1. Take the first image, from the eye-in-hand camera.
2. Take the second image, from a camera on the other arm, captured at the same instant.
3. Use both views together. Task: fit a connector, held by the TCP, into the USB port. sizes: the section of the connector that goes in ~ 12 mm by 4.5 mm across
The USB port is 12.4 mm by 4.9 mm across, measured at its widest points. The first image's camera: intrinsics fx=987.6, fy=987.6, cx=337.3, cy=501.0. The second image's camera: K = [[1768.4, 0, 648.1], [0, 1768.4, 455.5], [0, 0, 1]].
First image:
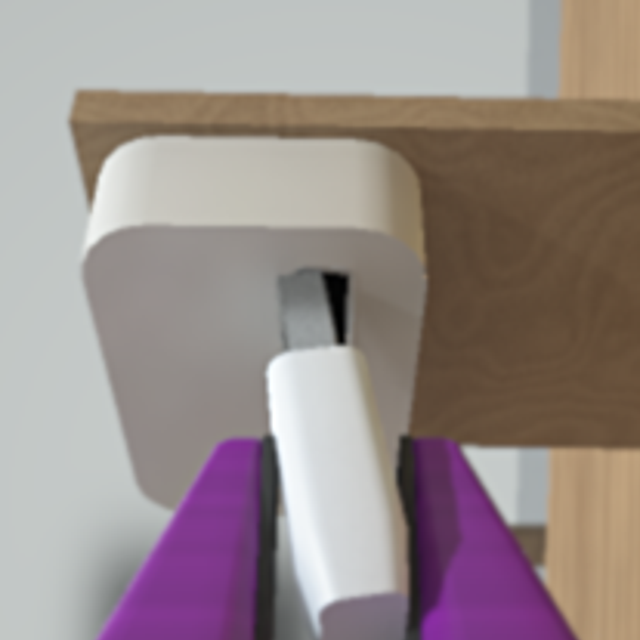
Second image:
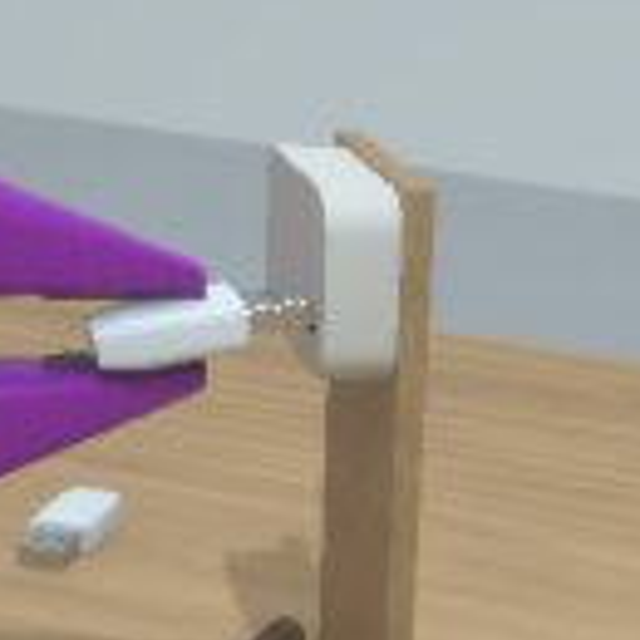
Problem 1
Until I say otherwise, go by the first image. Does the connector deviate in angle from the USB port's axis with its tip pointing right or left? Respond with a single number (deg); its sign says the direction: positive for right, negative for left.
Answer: -9
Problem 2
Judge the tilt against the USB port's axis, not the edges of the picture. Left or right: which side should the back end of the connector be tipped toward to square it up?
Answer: Left
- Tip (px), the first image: (300, 316)
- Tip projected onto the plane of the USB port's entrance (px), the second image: (309, 303)
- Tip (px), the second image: (305, 303)
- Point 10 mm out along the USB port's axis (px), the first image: (323, 390)
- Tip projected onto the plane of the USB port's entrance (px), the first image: (300, 311)
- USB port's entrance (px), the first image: (324, 316)
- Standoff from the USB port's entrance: 0.7 mm
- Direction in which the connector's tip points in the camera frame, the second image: [0.91, -0.21, 0.36]
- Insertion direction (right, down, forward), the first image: [0.00, -0.83, 0.55]
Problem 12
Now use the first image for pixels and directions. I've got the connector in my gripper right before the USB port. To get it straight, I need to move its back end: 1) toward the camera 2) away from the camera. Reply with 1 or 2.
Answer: 2
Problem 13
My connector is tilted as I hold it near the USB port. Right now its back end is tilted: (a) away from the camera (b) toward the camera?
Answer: b
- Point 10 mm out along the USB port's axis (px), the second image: (251, 316)
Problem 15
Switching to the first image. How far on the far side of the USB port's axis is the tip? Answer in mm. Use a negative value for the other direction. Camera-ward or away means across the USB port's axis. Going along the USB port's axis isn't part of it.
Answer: -0.6
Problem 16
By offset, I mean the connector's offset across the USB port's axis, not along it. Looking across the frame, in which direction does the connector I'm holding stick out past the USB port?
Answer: To the left.
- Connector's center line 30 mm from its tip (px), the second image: (134, 334)
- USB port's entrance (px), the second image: (308, 315)
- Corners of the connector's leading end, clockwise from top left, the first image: (275, 274), (320, 269), (322, 354), (281, 359)
